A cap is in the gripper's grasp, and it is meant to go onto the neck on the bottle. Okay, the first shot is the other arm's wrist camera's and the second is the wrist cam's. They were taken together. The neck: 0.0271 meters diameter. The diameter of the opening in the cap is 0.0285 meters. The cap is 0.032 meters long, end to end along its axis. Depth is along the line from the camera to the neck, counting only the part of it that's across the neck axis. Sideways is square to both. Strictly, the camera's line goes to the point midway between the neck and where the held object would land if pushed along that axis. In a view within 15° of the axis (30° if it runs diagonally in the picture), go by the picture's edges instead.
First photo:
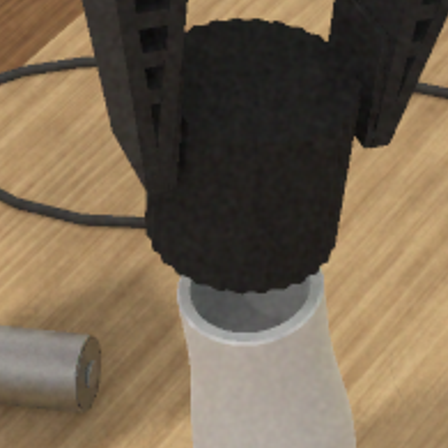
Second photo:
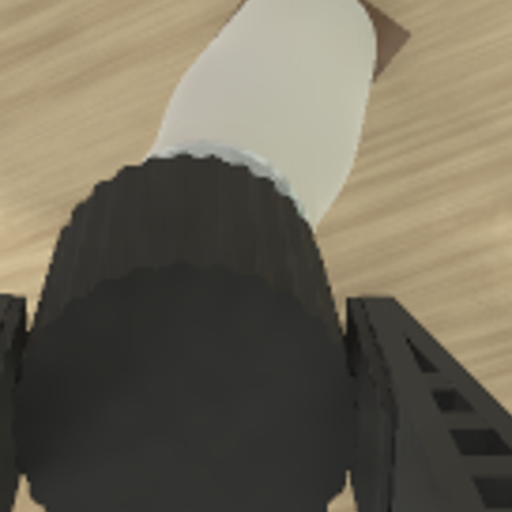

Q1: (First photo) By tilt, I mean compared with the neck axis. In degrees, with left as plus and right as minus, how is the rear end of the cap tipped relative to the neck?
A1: -11°
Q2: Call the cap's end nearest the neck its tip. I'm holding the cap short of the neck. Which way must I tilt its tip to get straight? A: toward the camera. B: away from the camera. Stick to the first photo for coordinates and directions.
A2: B
